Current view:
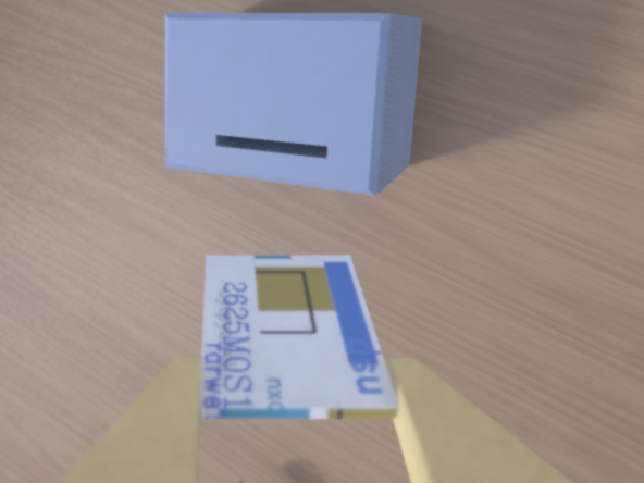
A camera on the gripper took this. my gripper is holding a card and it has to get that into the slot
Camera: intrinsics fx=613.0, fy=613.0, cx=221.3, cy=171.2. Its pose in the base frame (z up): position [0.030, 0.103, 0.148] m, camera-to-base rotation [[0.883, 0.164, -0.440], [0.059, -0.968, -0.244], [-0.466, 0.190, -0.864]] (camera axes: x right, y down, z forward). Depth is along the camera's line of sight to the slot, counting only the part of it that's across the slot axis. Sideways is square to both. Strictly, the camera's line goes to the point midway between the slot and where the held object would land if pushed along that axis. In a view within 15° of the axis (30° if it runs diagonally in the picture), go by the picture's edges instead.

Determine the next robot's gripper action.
Tilt the card's rear end 28 degrees toward the top of the picture and 15 degrees to the far side, pivoting on its leading end. Turn it 2 degrees counterclockwise, as seen from its rear end. Shift the card 19 mm toward the top of the picture and 1 mm to the far side. Then push it straight in.
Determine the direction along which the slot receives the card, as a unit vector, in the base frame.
[0.00, 0.00, -1.00]
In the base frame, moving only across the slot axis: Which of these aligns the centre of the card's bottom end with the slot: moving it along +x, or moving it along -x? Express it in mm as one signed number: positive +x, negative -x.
-12
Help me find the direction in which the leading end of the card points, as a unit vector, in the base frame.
[-0.47, 0.22, -0.86]
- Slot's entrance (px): (269, 146)
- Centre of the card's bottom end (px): (277, 259)
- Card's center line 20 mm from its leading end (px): (289, 343)
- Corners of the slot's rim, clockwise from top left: (216, 134), (327, 146), (326, 158), (215, 145)
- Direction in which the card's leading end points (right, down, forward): [0.00, -0.45, 0.89]
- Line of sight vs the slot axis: 25 degrees
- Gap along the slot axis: 22 mm
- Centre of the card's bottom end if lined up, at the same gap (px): (218, 165)
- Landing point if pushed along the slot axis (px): (320, 225)
